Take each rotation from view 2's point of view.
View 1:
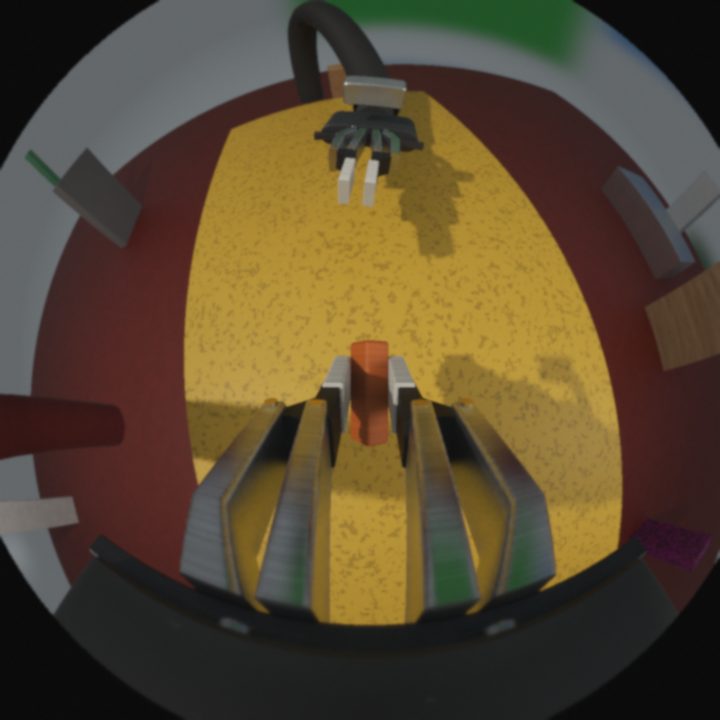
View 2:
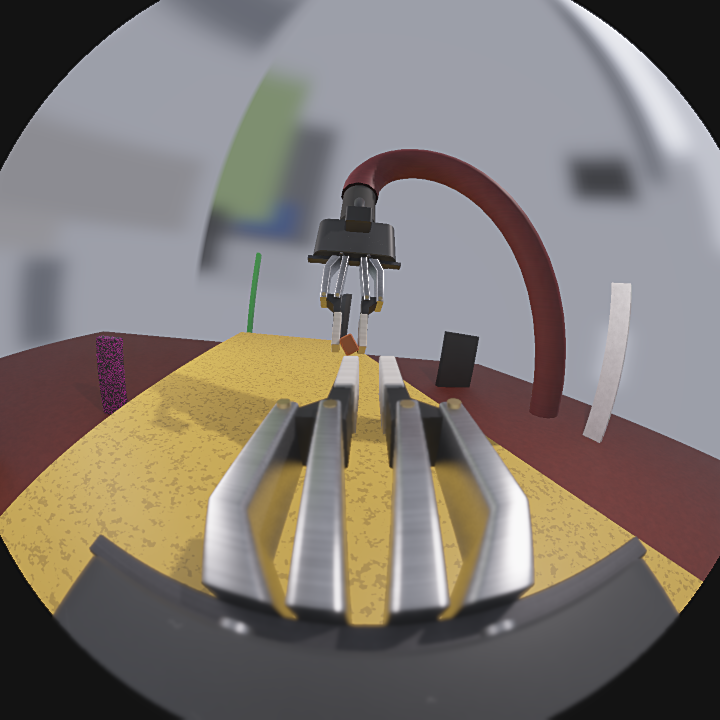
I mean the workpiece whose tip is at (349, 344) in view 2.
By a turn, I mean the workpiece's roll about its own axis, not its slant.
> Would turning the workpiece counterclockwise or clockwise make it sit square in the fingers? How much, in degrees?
clockwise, 31 degrees
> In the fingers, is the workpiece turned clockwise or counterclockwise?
counterclockwise
